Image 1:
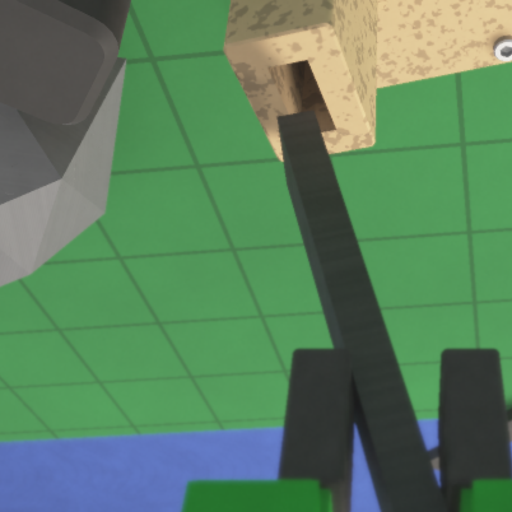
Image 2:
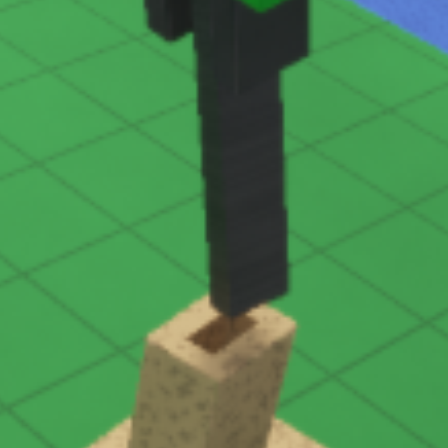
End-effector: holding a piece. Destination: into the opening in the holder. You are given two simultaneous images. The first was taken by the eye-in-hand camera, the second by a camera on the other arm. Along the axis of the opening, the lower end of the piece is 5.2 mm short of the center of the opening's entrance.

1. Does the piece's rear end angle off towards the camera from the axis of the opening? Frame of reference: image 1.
Yes
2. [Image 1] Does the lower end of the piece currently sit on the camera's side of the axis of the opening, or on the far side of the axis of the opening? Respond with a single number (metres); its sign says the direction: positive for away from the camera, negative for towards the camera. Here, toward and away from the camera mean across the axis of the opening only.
0.0051
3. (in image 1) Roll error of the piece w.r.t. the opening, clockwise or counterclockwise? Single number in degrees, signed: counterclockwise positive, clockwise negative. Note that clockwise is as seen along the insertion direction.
-14
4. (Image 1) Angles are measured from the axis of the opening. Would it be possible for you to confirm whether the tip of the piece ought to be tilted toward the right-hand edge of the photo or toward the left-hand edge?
It ought to be tilted toward the right-hand edge.
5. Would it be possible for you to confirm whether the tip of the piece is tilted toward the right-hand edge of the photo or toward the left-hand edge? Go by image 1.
It is tilted toward the left-hand edge.
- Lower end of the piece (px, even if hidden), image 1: x=298, y=144
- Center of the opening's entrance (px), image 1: x=303, y=99
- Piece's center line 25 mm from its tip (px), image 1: x=331, y=252
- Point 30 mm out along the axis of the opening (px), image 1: x=291, y=241
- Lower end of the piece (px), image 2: x=250, y=304
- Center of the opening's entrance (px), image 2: x=222, y=330
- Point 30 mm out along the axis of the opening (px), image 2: x=250, y=201
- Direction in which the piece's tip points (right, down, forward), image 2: [0.11, 0.87, 0.47]
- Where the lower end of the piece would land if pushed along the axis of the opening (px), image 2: x=245, y=325
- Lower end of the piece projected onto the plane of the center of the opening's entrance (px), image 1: x=300, y=122
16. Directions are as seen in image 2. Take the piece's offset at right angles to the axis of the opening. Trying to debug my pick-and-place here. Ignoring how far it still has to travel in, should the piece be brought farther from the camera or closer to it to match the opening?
Closer
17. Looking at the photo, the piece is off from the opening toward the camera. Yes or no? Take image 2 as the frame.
No
